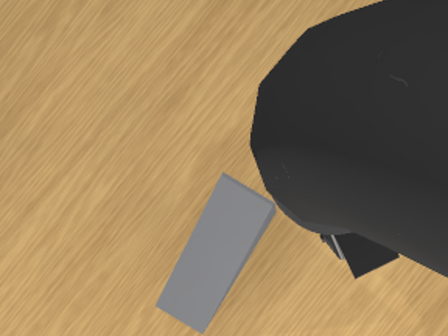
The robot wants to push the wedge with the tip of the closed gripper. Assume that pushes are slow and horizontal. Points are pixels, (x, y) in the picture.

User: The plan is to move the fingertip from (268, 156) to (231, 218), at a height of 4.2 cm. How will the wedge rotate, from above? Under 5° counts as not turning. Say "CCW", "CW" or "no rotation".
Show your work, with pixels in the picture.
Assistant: In the picture, it goes mostly down.
The center of mass is at (225, 238). Projected to the push's height, it's at (221, 235).
The push's line passes through the center of mass.
Pushing down, through the center of mass, slides it with almost no turn.
Answer: no rotation
